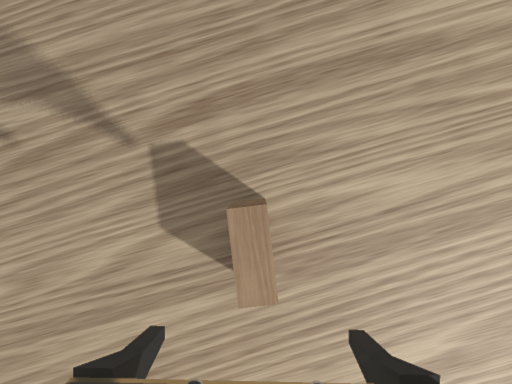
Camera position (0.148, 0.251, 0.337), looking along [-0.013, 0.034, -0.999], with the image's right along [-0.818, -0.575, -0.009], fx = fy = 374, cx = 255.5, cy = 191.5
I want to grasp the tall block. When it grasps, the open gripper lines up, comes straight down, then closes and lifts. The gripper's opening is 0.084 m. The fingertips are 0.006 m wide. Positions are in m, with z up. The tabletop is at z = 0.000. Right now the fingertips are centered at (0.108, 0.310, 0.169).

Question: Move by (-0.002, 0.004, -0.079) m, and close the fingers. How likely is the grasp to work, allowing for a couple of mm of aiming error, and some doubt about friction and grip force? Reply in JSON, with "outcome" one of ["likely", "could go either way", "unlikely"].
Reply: {"outcome": "unlikely"}

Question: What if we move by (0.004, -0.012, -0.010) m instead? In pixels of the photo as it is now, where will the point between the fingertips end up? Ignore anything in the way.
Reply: (264, 299)

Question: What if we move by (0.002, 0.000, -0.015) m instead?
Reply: (253, 319)
